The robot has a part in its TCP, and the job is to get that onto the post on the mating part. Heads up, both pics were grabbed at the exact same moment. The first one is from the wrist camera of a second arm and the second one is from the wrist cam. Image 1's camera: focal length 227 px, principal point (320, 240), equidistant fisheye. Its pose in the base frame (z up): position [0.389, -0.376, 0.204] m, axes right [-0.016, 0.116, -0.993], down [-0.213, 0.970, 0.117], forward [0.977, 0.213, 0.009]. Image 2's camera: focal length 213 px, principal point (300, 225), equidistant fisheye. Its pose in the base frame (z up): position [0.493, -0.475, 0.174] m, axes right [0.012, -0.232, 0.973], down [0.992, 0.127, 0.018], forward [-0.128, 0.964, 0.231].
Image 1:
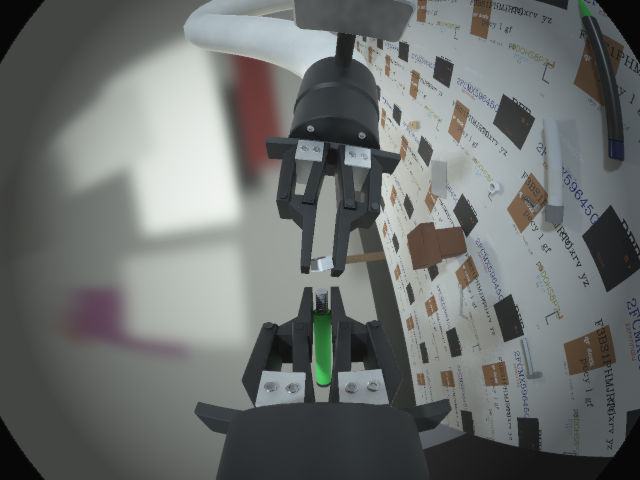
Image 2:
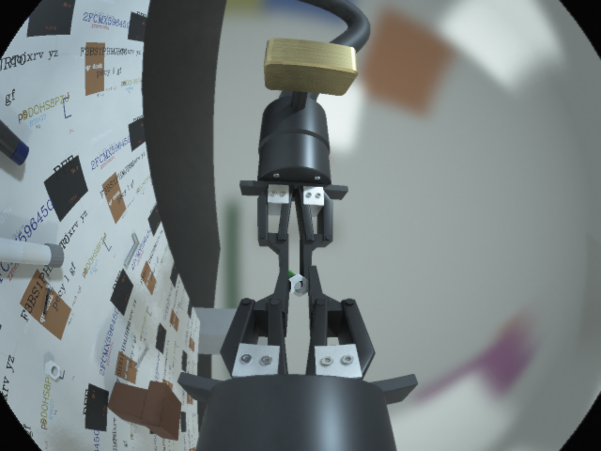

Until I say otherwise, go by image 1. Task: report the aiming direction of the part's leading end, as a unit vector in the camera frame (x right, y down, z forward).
[0.20, 0.98, 0.03]
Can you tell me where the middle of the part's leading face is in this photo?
(322, 269)
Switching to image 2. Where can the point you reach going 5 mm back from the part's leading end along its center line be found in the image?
(299, 286)
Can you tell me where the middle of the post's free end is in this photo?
(296, 285)
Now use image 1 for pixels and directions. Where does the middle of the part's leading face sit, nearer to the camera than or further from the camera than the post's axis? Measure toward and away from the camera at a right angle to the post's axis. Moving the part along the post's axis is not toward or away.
nearer
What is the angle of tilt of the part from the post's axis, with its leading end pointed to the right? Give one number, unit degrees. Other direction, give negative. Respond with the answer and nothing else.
10.3
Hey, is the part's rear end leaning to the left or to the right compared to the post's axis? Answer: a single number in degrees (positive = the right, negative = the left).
-10.3
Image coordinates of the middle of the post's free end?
(321, 290)
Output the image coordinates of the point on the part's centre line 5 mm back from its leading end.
(321, 261)
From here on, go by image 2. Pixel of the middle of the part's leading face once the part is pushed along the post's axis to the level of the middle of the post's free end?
(294, 280)
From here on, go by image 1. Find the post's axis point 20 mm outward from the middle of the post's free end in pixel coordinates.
(320, 260)
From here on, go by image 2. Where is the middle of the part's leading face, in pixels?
(297, 283)
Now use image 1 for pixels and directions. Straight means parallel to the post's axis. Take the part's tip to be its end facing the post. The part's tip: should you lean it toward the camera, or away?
away
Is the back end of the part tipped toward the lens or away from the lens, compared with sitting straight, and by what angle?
Away from the lens, 10.7°
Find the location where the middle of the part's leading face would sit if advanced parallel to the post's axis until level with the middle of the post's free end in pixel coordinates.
(323, 293)
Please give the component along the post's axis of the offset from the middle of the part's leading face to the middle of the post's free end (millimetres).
15.4 mm
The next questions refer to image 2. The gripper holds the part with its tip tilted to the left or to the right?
The tip is tilted to the left.
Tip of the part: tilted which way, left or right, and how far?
10.3° to the left
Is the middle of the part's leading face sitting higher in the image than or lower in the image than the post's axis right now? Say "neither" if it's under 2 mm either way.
higher
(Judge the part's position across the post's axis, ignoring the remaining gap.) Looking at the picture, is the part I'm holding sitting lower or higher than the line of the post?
higher
